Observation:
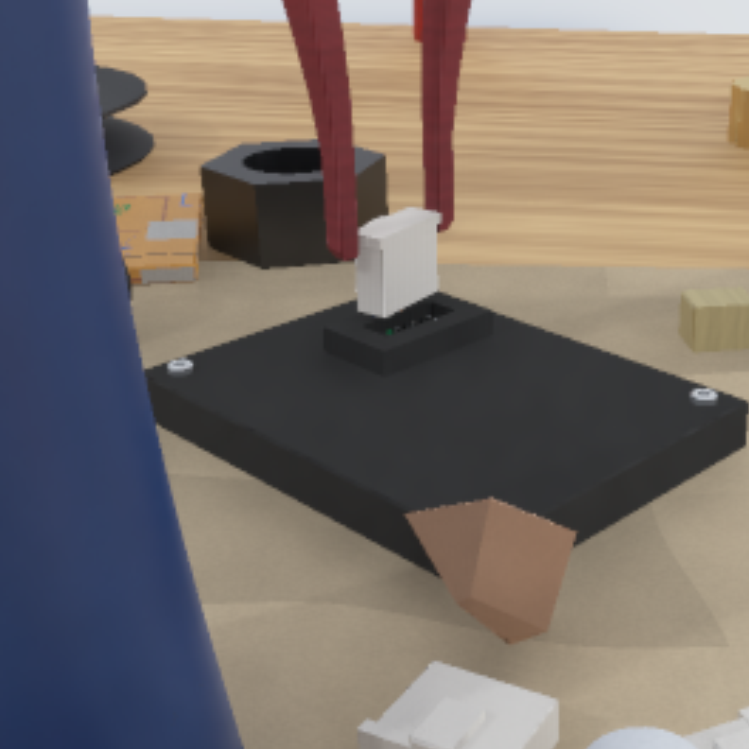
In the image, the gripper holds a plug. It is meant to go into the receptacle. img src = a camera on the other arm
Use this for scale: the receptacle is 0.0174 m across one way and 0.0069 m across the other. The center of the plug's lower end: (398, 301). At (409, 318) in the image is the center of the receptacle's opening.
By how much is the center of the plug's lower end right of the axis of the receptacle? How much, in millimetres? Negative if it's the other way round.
-1.8
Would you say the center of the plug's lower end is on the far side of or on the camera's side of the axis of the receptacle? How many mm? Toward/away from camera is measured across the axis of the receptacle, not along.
4.0 mm to the far side
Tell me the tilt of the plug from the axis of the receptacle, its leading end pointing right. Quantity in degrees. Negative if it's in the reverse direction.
0
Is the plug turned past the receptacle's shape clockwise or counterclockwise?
counterclockwise
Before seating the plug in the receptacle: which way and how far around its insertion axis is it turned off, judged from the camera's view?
counterclockwise 12°
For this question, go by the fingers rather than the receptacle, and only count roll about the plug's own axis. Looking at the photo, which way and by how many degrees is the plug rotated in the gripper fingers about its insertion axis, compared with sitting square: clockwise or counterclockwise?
counterclockwise, 12°
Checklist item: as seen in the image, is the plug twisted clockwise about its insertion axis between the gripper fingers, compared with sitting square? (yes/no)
No
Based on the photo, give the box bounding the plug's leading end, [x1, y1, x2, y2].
[356, 285, 439, 319]
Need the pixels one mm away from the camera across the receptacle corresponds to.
2.0
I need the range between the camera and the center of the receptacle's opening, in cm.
24.0 cm
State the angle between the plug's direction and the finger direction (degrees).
0
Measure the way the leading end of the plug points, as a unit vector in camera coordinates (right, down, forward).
[-0.01, 0.91, 0.42]
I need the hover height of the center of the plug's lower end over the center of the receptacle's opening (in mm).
1.8
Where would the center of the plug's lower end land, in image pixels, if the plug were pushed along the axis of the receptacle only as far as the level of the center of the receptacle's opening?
(399, 310)
